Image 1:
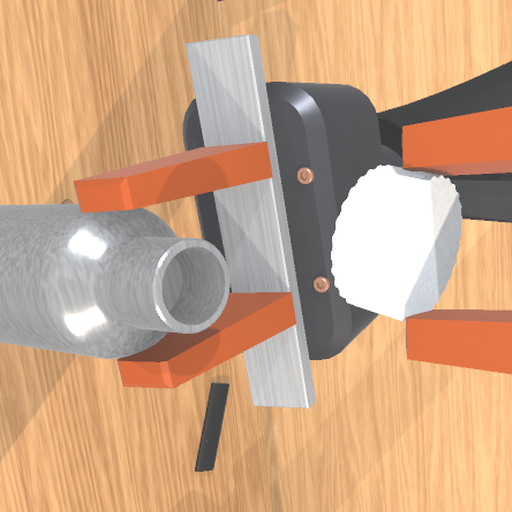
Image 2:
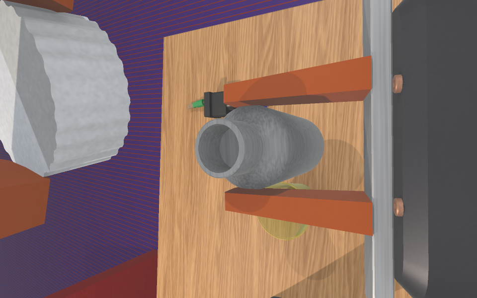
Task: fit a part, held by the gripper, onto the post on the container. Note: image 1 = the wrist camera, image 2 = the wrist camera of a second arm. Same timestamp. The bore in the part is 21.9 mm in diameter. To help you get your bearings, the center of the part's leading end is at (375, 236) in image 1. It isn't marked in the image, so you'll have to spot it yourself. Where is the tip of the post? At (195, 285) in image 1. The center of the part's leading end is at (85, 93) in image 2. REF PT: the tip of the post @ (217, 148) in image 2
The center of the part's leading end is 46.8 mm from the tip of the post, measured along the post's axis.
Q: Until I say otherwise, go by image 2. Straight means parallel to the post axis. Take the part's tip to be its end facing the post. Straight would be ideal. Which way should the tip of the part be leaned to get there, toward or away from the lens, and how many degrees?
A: Away from the lens, 2.0°
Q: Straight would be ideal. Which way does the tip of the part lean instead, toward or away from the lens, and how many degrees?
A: Toward the lens, 2.0°
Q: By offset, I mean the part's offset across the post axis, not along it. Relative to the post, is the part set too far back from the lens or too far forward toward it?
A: Too far forward toward the lens, 1 mm.
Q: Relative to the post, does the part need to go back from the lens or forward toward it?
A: Back from the lens, 1 mm.
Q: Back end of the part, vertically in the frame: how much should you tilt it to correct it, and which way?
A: 11.5°, up
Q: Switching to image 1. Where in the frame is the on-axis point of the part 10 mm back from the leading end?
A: (422, 248)
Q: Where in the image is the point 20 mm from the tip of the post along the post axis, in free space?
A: (265, 290)
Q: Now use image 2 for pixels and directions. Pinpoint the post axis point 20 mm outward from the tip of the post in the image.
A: (177, 149)
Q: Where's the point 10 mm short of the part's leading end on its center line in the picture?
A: (21, 95)
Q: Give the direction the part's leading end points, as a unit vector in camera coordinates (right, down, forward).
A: [0.53, -0.22, 0.82]
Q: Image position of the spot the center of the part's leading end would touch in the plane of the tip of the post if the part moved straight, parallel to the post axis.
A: (222, 115)
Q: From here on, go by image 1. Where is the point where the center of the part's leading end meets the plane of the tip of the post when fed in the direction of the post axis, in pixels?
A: (193, 233)
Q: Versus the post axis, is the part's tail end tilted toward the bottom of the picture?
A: Yes
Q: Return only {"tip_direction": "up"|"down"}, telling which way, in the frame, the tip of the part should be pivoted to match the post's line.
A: {"tip_direction": "down"}
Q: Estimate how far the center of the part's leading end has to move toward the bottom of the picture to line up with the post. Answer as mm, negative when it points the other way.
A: +11
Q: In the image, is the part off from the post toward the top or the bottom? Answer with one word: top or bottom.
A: top
